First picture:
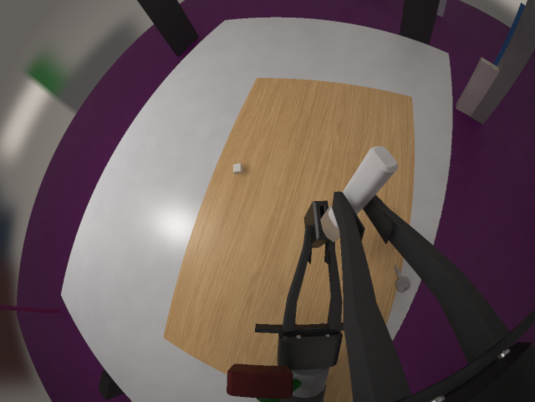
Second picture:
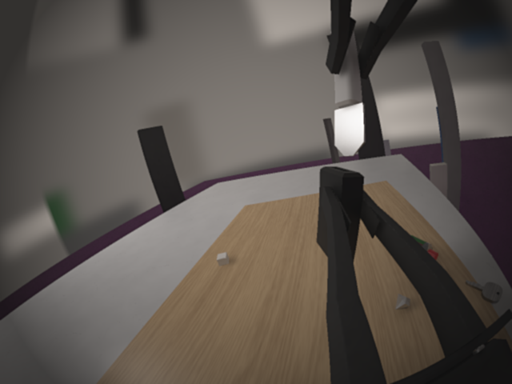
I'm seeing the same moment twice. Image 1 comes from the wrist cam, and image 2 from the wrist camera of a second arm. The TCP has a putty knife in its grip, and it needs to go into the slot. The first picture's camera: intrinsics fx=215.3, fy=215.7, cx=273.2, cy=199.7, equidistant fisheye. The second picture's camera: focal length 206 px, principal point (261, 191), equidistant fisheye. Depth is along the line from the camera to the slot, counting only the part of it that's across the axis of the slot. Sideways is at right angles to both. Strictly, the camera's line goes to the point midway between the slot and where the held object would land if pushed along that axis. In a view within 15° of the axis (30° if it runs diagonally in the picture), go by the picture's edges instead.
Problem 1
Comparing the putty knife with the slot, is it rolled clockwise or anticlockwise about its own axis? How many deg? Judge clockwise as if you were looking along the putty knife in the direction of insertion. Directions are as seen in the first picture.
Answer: Anticlockwise, 22 deg
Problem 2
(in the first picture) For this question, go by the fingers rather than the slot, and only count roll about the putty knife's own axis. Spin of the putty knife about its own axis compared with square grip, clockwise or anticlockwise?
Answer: Anticlockwise
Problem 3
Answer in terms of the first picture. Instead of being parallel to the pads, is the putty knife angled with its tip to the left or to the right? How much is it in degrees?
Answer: Left, 6 deg
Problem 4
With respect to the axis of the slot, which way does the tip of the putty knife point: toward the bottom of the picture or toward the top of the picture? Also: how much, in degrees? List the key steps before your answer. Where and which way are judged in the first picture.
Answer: Tip at (325, 233)
50 mm back along its center line: (345, 209)
If it were straight, that would be at (340, 219)
The difference has a component of 10.9 px toward the top of the picture
At about 1.31 px/mm, that's 10.9 / 1.31 = 8.3 mm
Its back end leans asin(8.3 / 50) = 10° that way, so its tip points toward the bottom of the picture
Answer: Down, 10 deg
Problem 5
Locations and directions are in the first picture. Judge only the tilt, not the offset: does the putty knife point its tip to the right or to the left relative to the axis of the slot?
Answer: Left
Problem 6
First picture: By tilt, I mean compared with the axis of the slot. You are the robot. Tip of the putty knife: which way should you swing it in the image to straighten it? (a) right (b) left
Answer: a
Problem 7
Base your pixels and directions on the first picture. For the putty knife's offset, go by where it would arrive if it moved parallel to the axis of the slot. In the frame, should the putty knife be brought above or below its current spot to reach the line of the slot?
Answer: Above
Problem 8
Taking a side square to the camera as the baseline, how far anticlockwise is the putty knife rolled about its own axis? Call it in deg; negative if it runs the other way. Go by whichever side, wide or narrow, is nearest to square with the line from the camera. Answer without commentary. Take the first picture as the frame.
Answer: -21
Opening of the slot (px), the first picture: (323, 218)
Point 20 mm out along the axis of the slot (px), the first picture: (328, 212)
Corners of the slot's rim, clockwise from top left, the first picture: (319, 206), (324, 205), (327, 231), (322, 232)
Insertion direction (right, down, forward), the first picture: [0.00, 0.34, 0.94]
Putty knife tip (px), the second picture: (349, 155)
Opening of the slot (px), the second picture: (340, 169)
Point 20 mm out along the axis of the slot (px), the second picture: (341, 141)
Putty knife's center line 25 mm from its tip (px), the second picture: (349, 118)
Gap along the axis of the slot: 10.7 mm
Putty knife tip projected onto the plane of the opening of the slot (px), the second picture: (348, 172)
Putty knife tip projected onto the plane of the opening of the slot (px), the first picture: (322, 235)
